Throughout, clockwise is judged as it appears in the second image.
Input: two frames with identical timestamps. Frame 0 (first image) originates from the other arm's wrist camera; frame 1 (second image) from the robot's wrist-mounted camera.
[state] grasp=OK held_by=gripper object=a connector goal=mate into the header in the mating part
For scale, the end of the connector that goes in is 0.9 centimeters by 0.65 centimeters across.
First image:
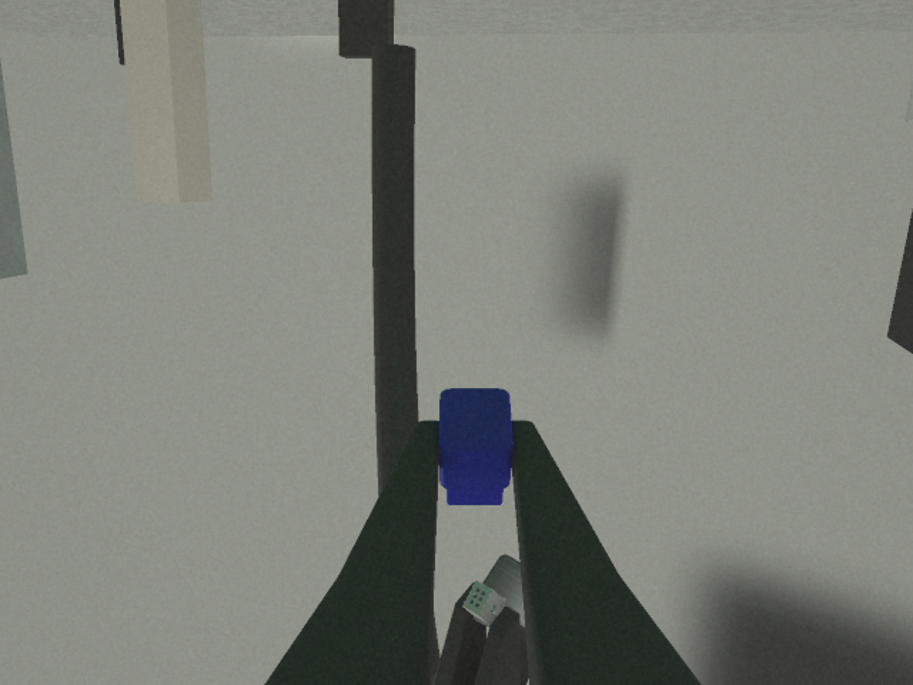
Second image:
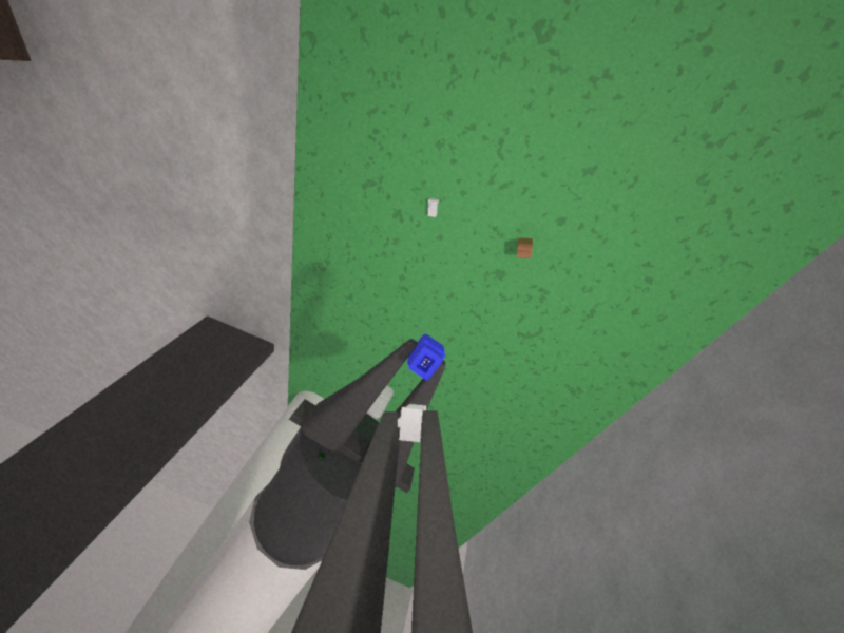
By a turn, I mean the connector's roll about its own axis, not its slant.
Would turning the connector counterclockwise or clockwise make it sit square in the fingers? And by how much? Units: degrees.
6° counterclockwise
